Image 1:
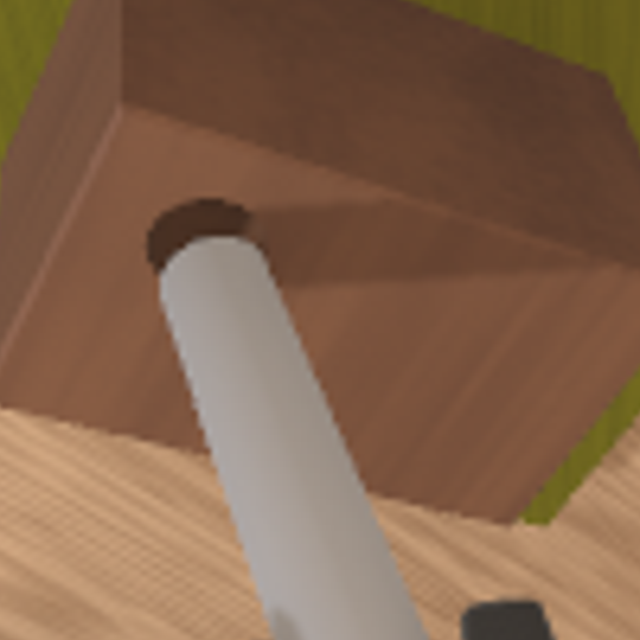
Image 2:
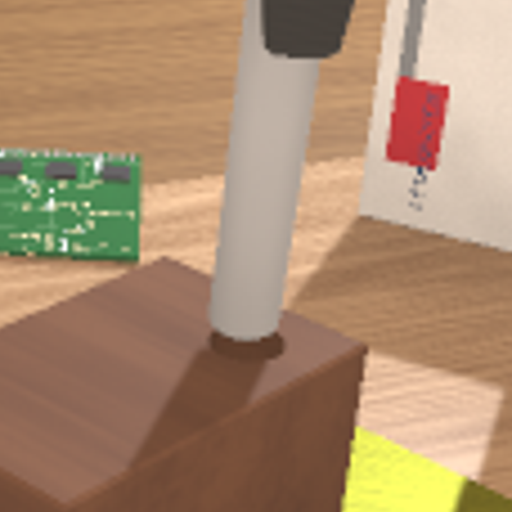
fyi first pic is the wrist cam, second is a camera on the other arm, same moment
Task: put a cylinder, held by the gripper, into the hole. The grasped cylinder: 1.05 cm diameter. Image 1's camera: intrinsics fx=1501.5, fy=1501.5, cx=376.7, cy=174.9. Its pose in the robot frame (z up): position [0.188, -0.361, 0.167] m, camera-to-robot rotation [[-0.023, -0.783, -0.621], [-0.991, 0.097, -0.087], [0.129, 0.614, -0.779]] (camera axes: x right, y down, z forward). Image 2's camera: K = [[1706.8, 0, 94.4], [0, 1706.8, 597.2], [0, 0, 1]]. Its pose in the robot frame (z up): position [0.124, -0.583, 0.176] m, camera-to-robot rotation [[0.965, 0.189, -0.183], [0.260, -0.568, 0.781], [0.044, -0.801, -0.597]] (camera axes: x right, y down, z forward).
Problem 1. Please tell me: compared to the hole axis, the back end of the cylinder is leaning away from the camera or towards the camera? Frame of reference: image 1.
towards
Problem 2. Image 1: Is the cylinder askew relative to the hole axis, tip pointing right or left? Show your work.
Tip at [211, 276]
30 mm back along its center line: [296, 498]
If it were straight, that would be at [227, 525]
The difference has a component of 70.4 px right
At about 12.48 px/mm, that's 70.4 / 12.48 = 5.6 mm
Its back end leans asin(5.6 / 30) = 11° that way, so its tip points left
=> left
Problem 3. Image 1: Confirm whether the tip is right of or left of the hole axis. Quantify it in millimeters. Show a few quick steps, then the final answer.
Tip at [211, 276], hole at [206, 245]
Gap along the axis ≈ 3.6 mm
Pushed straight in, it lands at [210, 252]
Its miss has a component of 3.0 px right
Scale that way ≈ 10.3 px/mm
Offset = 3.0 / 10.3 = 0.3 mm
=> right, 0.3 mm
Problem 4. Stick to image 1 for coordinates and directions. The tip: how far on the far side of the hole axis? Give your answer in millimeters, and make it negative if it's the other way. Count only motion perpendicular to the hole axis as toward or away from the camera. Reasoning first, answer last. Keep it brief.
Image 1: tip at [211, 276], hole at [206, 245]
Image 2: tip at [243, 320], hole at [247, 342]
Let g be the gap along the axis, d the offset away from image 1's camera, and s the offset to the right in image 1
s ≈ 0.3 mm
In image 1 it looks 3.0 mm out along the axis: 0.65 g + 0.76 d = 3.0
In image 2 it looks -0.9 mm across the axis (right is positive): -0.98 d - 0.18 s = -0.9
Solving: g = 3.6 mm, d = 0.9 mm
=> 0.9
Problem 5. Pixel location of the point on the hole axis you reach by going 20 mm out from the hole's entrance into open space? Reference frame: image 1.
[215, 395]
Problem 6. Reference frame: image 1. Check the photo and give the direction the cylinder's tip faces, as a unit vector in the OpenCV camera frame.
[-0.31, -0.54, 0.78]
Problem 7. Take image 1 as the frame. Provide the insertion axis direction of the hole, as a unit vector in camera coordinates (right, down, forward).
[-0.13, -0.61, 0.78]
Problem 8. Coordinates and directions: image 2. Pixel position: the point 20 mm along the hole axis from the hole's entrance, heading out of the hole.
[260, 217]
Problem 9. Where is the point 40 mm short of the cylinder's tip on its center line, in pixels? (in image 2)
[276, 79]
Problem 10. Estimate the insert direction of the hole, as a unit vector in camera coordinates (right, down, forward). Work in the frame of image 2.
[-0.04, 0.80, 0.60]
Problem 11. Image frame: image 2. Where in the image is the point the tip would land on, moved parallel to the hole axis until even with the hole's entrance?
[241, 342]
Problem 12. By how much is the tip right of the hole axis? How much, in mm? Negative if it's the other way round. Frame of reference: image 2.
-0.9
